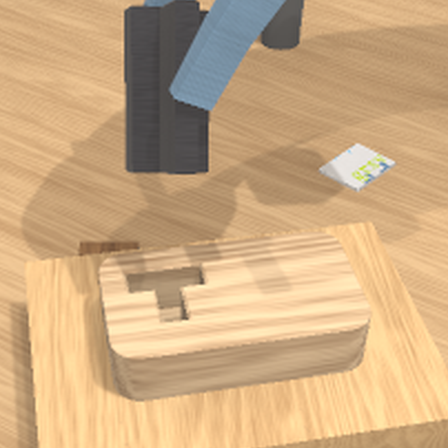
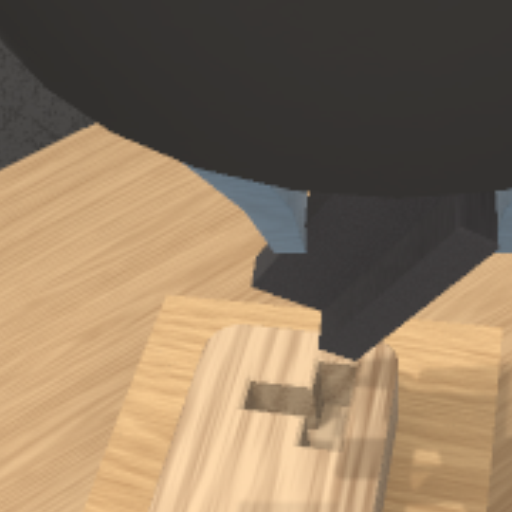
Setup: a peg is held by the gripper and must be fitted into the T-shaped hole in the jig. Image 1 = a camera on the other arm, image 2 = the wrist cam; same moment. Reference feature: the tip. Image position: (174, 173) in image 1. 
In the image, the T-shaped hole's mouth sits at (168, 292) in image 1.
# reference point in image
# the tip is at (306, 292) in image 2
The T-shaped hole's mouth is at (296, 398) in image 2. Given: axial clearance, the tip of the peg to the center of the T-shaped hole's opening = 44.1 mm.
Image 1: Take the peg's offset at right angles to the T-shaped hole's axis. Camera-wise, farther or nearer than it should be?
Farther

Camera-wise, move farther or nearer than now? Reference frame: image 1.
Nearer

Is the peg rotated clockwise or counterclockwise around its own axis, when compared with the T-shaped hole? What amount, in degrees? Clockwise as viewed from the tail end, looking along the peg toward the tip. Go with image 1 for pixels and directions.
Counterclockwise, 7.8 degrees

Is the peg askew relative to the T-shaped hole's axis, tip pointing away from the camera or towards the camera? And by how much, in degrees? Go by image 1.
Towards, 33.8 degrees

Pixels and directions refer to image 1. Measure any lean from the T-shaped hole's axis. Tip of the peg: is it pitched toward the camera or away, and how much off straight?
Toward, 33.8°

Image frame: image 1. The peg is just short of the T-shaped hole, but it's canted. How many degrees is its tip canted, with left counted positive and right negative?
+1.6°
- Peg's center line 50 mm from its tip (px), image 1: (174, 7)
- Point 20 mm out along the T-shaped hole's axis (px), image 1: (167, 248)
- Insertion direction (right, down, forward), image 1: [-0.02, 0.70, 0.71]
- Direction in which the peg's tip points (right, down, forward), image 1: [-0.01, 0.98, 0.20]
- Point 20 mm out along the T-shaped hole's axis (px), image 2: (288, 347)
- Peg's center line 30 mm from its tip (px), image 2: (378, 221)
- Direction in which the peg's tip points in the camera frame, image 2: [-0.52, 0.40, 0.75]
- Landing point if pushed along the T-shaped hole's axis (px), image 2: (321, 414)
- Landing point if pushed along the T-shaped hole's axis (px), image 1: (177, 277)
